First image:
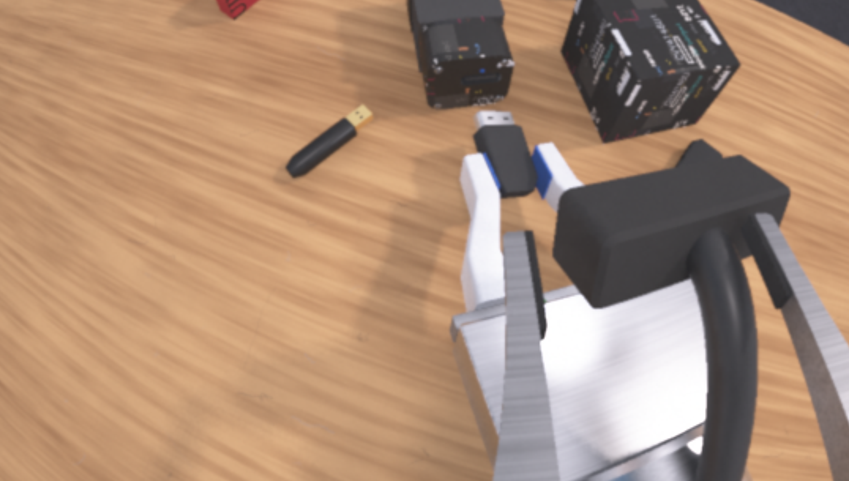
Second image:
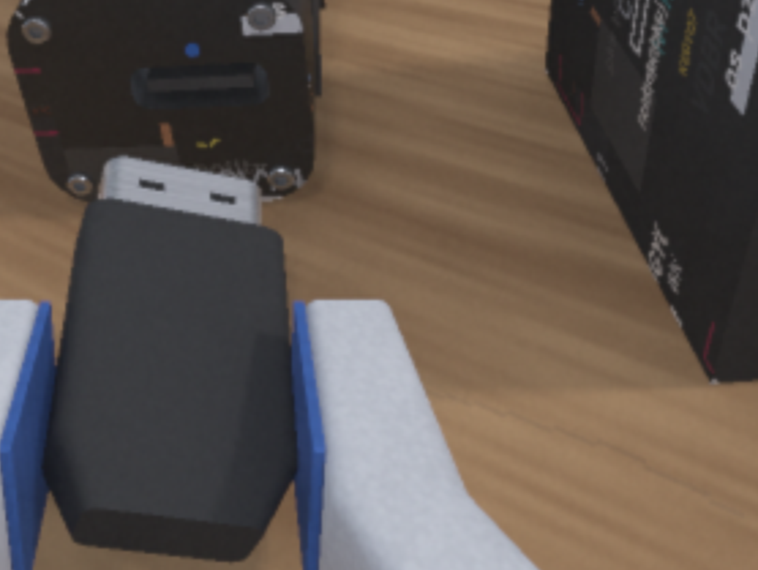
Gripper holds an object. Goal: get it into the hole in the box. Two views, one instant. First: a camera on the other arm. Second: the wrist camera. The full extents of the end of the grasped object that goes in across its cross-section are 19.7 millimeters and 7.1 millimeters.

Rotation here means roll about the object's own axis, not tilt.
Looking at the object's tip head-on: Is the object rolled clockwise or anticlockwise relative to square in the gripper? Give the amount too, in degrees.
16 deg anticlockwise
